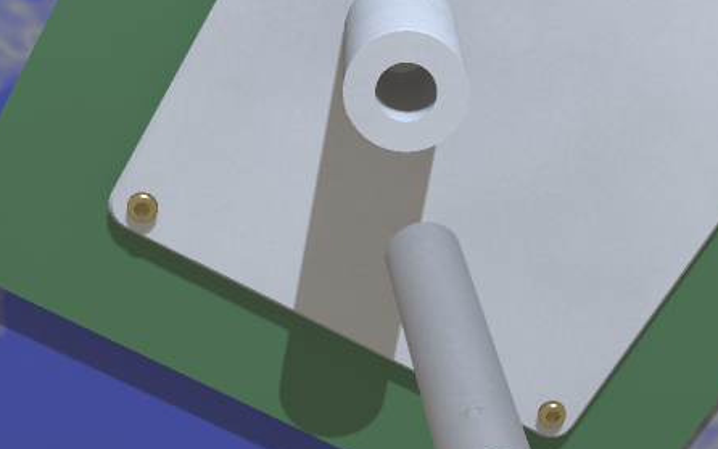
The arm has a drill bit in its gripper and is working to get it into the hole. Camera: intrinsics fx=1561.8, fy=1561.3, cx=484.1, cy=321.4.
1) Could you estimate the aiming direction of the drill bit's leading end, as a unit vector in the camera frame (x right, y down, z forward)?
[-0.19, -0.57, 0.80]
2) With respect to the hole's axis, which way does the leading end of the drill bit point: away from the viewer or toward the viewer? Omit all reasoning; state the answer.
Toward
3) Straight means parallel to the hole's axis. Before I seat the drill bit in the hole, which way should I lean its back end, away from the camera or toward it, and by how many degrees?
Toward the camera, by 9 degrees.
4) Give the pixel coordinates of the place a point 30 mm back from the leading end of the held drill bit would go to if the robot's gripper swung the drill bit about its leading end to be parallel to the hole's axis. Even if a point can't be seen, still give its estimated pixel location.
[433, 377]
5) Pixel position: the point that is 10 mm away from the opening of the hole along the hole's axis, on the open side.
[408, 115]
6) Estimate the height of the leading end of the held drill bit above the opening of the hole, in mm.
54.5 mm
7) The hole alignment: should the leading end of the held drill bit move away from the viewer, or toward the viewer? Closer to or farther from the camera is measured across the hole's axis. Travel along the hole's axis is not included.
Toward
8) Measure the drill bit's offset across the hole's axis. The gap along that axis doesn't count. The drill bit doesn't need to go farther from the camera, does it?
No, it doesn't.
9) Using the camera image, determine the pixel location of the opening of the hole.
[406, 92]
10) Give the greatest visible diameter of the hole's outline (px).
62 px
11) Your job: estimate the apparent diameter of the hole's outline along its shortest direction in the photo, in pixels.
59 px
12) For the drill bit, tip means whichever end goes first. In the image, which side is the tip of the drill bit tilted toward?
Left
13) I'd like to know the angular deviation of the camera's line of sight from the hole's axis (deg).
19 degrees
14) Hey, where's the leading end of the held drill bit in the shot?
[421, 250]
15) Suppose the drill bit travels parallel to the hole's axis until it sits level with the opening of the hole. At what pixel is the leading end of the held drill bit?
[407, 96]
